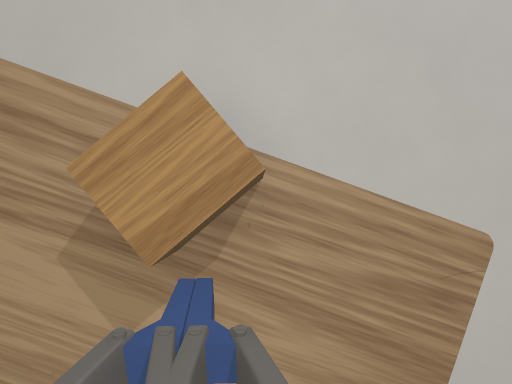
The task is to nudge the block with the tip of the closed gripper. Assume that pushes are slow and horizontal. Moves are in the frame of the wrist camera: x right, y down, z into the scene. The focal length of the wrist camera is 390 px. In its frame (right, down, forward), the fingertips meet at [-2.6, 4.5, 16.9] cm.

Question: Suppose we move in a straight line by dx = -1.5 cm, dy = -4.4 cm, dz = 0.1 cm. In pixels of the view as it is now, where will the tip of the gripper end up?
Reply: [162, 193]

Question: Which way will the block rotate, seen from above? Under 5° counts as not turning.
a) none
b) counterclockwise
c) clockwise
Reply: c
